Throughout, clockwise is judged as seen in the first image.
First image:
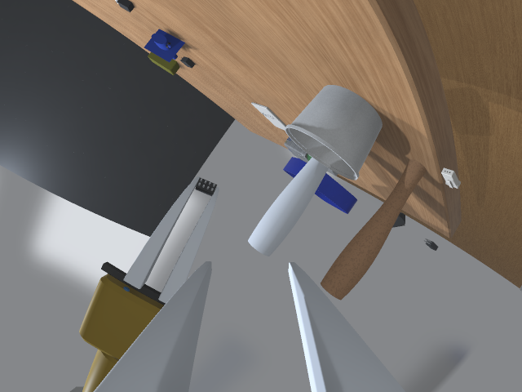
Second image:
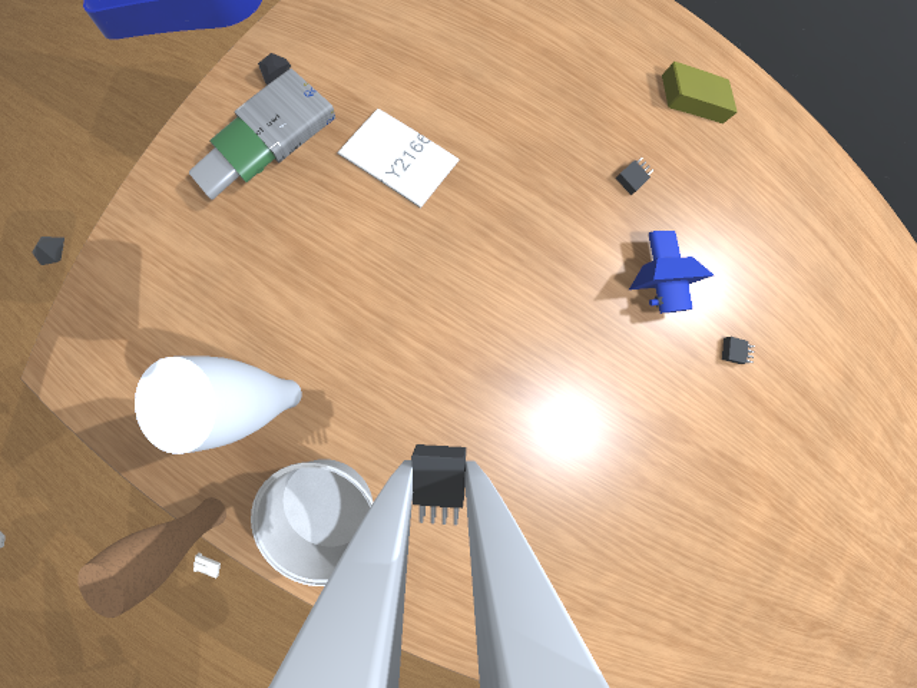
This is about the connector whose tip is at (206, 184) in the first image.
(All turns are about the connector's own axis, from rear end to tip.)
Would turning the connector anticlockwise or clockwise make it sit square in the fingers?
clockwise
